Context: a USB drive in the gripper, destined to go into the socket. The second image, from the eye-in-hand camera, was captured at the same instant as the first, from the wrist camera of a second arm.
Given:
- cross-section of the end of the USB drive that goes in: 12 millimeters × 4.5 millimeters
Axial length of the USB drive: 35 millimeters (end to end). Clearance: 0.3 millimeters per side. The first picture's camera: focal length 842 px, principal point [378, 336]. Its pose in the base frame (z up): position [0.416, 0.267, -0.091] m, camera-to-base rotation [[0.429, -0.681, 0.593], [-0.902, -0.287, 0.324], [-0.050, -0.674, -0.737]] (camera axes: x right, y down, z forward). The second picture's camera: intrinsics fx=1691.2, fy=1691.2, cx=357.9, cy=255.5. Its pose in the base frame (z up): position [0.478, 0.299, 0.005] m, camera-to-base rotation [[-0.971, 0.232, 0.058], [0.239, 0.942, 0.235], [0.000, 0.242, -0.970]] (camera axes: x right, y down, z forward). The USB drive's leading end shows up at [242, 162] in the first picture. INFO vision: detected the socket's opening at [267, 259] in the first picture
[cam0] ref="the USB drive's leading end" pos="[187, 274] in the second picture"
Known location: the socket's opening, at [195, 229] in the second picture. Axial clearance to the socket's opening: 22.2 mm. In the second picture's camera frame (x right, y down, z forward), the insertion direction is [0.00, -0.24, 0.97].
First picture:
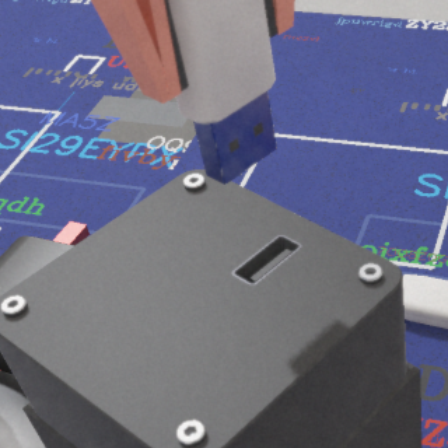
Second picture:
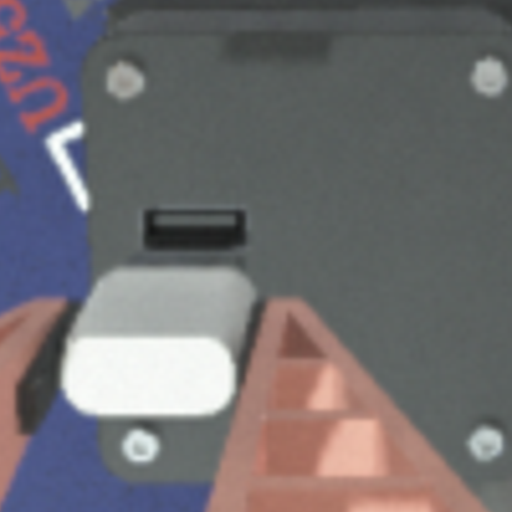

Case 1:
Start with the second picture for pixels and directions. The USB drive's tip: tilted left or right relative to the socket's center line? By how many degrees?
0 deg
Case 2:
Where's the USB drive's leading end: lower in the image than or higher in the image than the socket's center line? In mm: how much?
0.2 mm higher
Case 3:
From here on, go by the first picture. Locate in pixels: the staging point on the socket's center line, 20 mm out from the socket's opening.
[249, 169]
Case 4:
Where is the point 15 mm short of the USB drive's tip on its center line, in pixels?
[225, 79]
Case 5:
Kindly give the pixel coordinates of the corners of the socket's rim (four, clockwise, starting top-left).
[232, 273], [280, 235], [300, 246], [252, 284]
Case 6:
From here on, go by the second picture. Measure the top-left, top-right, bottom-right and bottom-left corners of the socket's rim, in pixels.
[142, 209], [246, 208], [247, 249], [143, 250]
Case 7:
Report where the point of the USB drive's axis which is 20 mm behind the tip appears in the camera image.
[167, 326]
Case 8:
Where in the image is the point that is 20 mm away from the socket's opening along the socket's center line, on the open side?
[177, 271]
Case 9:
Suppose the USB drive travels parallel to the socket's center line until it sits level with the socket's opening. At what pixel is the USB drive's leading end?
[205, 227]
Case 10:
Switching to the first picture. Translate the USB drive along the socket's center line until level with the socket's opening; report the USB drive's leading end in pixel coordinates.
[263, 263]
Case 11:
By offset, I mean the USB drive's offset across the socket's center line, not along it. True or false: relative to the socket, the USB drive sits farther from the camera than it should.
False
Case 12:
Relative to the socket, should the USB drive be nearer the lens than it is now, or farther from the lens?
Farther
